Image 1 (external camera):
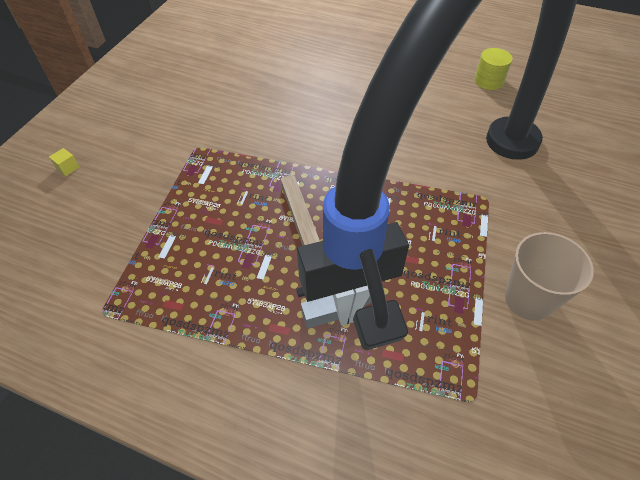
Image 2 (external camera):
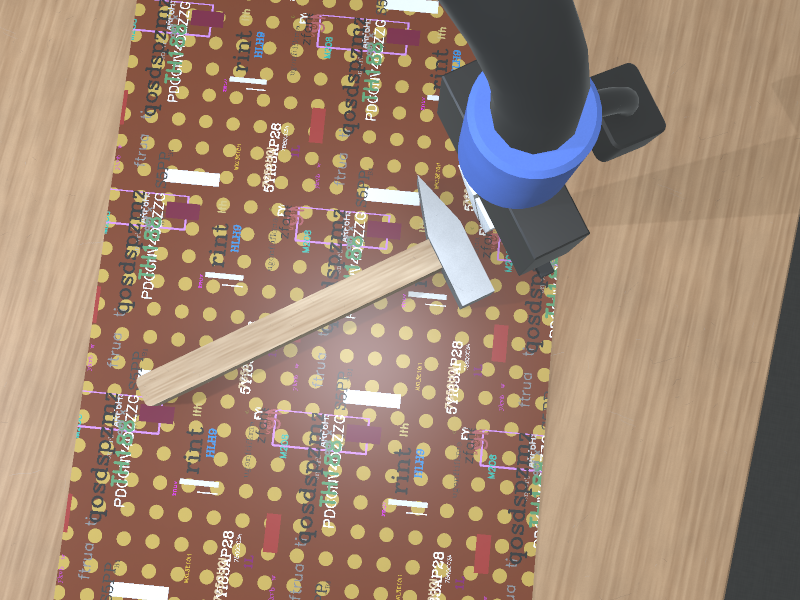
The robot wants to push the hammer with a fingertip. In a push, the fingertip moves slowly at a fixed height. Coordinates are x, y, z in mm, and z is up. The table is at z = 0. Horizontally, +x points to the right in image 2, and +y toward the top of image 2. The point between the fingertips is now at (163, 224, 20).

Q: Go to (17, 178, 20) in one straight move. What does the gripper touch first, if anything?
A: The hammer
